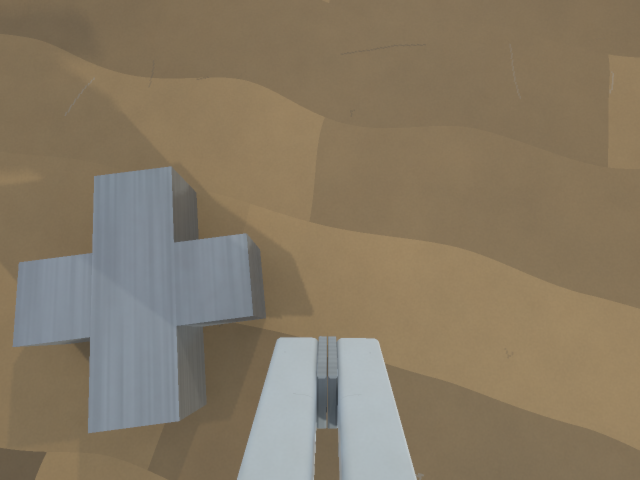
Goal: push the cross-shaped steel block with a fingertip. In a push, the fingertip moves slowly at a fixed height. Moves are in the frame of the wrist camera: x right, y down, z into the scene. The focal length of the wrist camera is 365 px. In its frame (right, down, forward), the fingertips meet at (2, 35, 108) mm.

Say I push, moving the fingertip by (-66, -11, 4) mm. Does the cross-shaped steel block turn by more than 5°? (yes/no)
yes
